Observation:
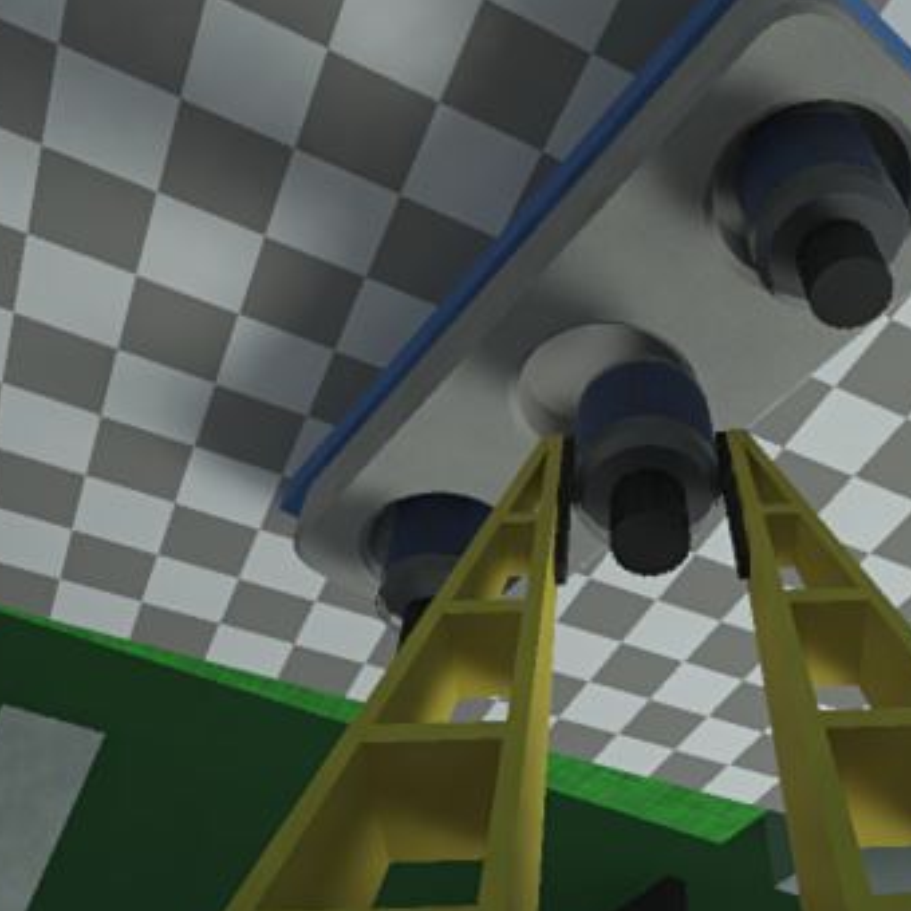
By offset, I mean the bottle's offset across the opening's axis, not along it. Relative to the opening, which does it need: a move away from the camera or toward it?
away
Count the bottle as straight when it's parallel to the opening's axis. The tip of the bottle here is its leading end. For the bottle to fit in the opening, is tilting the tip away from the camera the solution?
No
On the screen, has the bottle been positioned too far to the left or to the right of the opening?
It has been positioned too far to the right.
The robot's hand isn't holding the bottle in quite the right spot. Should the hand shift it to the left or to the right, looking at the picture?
It should shift it to the left.
